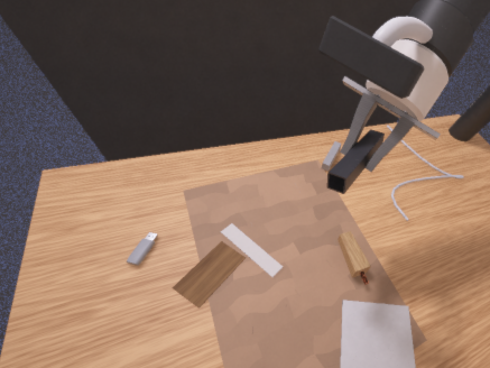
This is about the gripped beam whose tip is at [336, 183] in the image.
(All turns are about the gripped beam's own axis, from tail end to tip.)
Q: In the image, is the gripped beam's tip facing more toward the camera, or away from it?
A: Toward

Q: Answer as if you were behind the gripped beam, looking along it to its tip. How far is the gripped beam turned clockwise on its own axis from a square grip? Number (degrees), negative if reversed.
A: 17
